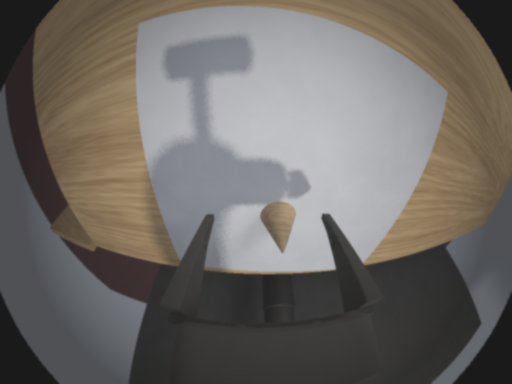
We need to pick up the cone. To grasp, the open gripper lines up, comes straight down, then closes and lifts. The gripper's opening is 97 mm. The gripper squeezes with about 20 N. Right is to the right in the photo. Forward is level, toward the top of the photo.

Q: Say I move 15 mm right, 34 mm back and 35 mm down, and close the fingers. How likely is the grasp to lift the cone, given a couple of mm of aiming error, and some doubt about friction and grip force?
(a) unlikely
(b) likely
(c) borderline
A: b

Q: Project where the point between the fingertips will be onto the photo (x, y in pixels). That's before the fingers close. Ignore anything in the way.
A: (278, 217)

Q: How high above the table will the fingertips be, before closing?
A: 6 mm
